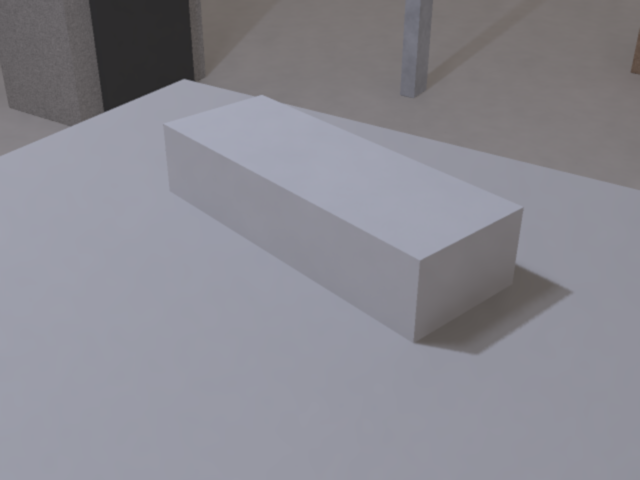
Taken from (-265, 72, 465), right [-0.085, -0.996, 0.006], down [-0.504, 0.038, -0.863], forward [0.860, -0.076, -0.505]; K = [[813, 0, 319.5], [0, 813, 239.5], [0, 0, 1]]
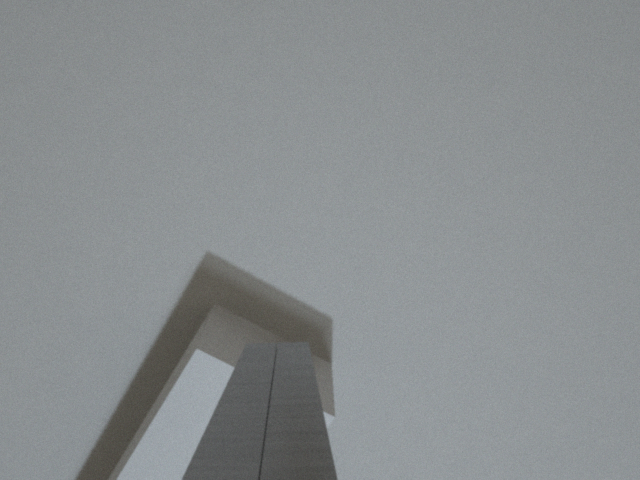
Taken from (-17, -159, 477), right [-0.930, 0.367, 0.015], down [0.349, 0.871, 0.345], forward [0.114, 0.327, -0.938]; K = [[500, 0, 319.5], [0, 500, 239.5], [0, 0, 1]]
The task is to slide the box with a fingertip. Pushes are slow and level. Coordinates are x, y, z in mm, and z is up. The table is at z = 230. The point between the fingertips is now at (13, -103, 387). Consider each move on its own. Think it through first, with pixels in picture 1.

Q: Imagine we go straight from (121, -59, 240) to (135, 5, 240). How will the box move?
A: Center of mass: (324, 198)
Path: (492, 229) to (376, 221)
The line of the push goes through the center of mass.
The fingertip meets that side 49° from head-on, so it slides along it, and the force ends up left of the center of mass.
That turns it clockwise.
Answer: It slides, and turns clockwise by about 15° (seen from above).

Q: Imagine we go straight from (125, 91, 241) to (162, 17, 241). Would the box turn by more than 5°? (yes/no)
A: Center of mass: (324, 198)
Path: (224, 233) to (349, 198)
Looking along the push, its line passes 11 mm left of the center of mass.
Pushing on the left turns it clockwise.
Answer: yes
